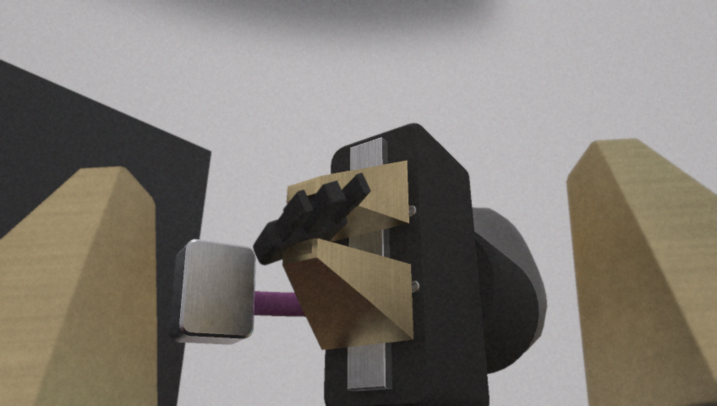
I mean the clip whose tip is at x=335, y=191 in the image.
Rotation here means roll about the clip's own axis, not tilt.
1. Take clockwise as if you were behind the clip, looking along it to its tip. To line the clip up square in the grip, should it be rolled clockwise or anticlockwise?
Anticlockwise
